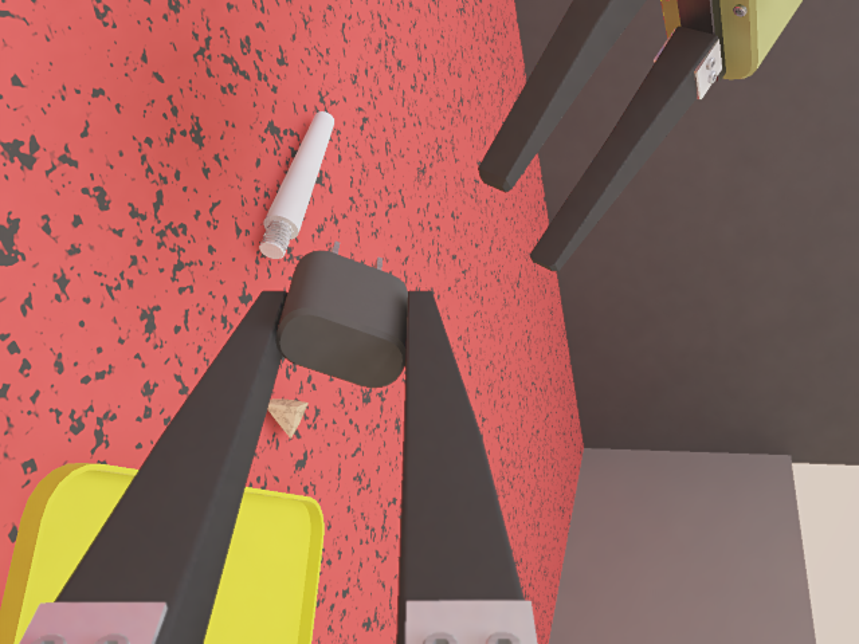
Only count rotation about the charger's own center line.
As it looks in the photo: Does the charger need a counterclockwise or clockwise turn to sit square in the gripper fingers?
Counterclockwise

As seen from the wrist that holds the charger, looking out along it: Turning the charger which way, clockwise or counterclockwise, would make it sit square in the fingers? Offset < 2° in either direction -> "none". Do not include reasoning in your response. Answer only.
Counterclockwise

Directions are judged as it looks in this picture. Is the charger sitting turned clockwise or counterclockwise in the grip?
Clockwise

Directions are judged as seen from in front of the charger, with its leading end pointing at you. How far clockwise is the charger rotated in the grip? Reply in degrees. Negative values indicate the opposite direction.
-23.3
